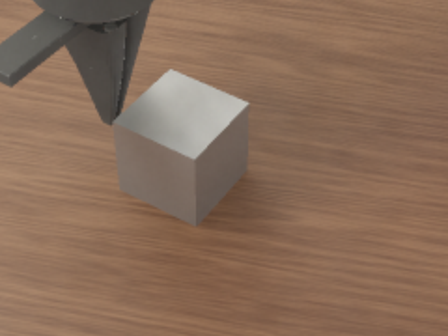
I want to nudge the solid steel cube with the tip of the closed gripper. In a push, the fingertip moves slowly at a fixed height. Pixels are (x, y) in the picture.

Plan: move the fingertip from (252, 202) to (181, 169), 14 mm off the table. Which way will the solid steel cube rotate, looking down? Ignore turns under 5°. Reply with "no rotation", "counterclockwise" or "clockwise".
clockwise
